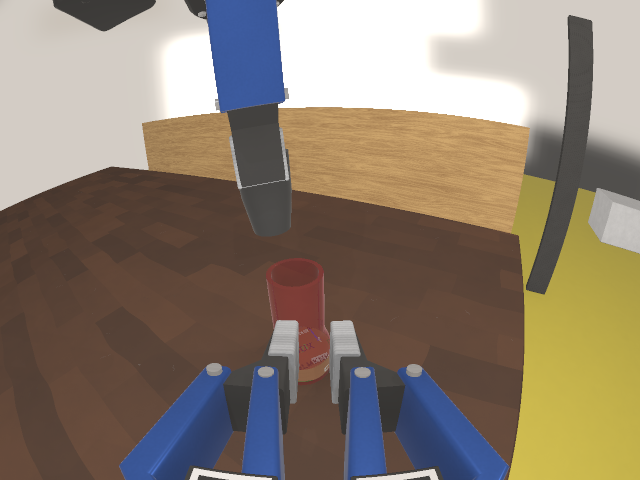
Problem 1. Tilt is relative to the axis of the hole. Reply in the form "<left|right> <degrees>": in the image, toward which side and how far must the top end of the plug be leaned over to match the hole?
right 4

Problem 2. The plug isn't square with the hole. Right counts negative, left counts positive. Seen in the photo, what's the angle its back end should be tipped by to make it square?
-4°

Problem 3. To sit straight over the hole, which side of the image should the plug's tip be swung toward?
Left

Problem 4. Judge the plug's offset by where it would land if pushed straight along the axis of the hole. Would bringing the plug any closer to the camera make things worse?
No

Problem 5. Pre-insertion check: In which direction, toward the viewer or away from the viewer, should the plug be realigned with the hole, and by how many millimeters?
Toward the viewer, 6 mm

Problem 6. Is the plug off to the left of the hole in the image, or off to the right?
It's off to the left.

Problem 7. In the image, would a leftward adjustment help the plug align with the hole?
No

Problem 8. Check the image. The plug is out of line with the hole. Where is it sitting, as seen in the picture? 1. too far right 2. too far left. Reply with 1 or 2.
2
